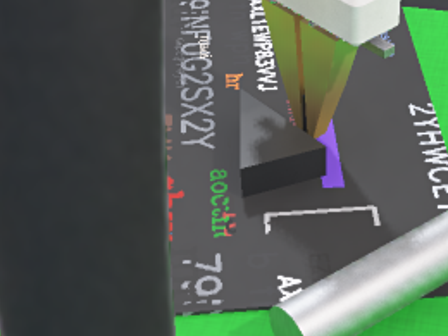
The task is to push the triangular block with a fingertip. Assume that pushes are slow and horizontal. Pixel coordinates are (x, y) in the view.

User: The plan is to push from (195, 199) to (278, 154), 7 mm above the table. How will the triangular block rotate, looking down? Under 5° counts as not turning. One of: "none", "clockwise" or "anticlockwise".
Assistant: anticlockwise
